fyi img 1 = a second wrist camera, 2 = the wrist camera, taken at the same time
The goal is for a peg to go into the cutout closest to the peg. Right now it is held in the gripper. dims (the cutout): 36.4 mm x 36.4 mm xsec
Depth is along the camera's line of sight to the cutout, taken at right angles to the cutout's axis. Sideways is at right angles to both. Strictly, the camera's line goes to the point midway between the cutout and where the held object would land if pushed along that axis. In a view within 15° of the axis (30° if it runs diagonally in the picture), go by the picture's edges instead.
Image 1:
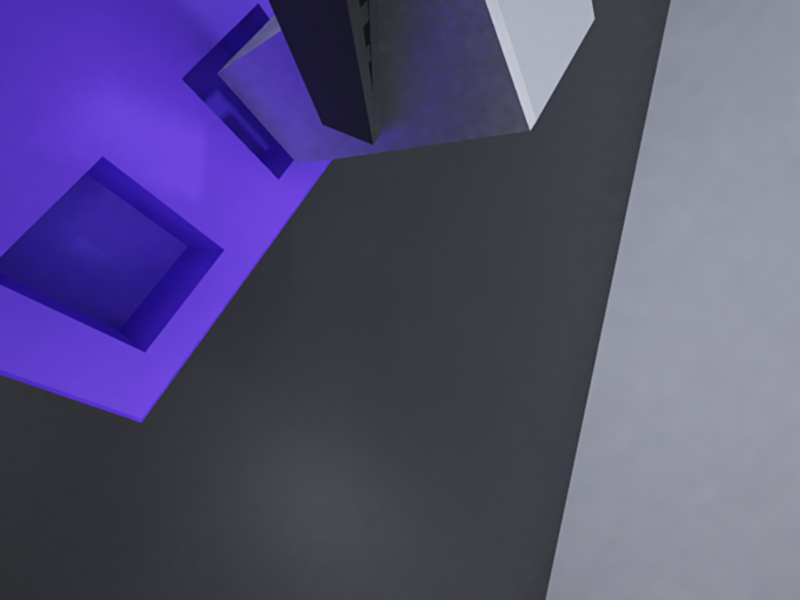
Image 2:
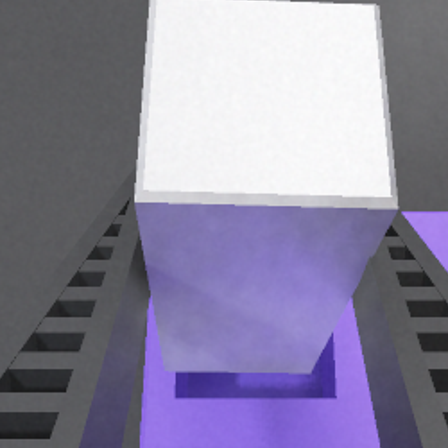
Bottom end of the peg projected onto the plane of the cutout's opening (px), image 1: (280, 93)
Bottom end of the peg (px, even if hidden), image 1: (290, 89)
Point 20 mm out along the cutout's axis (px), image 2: (255, 291)
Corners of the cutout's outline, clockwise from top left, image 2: (181, 250), (329, 250), (336, 399), (174, 399)
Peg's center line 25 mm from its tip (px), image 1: (335, 69)
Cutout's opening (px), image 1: (269, 95)
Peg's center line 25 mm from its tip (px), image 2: (243, 263)
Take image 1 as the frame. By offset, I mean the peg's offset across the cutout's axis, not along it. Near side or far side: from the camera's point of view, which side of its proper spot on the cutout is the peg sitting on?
Far side
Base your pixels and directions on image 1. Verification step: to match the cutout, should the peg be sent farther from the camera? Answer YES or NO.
NO
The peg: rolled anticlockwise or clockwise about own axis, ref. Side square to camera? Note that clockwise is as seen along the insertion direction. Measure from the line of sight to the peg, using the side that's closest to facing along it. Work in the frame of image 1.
Anticlockwise
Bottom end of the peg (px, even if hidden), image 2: (238, 304)
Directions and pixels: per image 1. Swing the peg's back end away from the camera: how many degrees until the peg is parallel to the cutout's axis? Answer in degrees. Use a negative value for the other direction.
3
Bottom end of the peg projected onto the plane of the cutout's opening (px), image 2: (238, 312)
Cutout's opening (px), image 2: (255, 321)
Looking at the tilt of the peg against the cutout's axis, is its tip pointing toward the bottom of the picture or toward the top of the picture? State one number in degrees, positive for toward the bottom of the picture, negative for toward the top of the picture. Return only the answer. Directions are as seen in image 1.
-1
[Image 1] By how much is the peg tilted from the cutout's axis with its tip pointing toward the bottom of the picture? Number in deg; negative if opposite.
-1
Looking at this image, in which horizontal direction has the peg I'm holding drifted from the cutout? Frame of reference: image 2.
To the left.
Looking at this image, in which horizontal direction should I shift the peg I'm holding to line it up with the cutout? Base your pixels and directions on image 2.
To the right.
